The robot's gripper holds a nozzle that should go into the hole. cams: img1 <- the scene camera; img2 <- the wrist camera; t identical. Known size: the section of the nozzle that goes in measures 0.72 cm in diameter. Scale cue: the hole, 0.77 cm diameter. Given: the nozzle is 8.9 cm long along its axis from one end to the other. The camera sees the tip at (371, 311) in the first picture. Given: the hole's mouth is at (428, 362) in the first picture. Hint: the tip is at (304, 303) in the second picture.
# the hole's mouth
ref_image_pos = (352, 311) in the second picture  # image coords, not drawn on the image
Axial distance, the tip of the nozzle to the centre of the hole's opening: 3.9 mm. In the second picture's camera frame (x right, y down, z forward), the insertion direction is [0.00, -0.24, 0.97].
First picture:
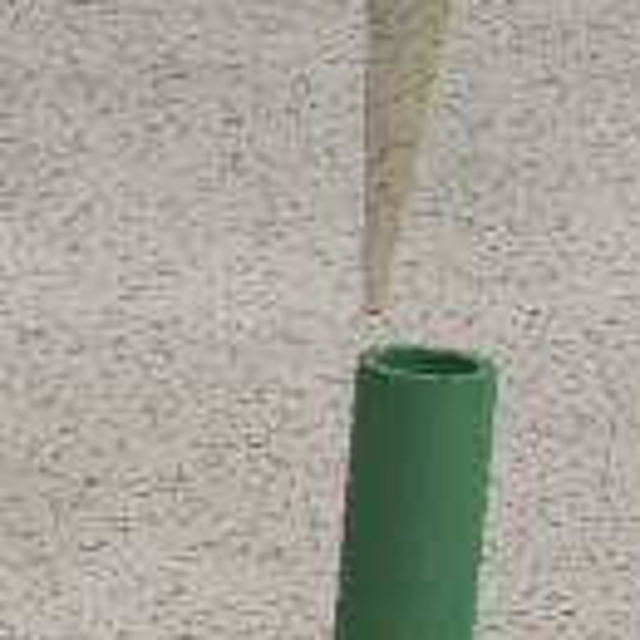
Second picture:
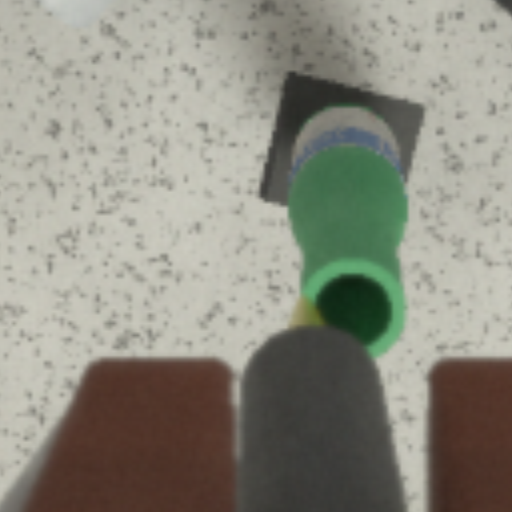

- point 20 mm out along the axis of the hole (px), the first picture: (451, 94)
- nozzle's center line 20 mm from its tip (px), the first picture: (404, 41)
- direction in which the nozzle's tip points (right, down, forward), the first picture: [-0.12, 0.97, 0.21]
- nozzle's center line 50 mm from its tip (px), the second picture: (318, 483)
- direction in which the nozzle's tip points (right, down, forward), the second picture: [-0.03, -0.25, 0.97]
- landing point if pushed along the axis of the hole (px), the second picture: (304, 293)
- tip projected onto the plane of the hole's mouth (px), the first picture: (367, 364)

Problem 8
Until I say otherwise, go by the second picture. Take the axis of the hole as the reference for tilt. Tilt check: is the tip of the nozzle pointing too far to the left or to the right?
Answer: left

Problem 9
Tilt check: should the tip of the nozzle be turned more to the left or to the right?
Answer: right

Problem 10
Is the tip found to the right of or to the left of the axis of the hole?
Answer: left

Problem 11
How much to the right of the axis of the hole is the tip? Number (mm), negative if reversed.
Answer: -4.6

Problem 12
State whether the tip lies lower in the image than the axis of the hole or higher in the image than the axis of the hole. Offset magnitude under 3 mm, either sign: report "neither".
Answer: neither

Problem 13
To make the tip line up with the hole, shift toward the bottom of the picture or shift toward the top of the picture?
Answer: down
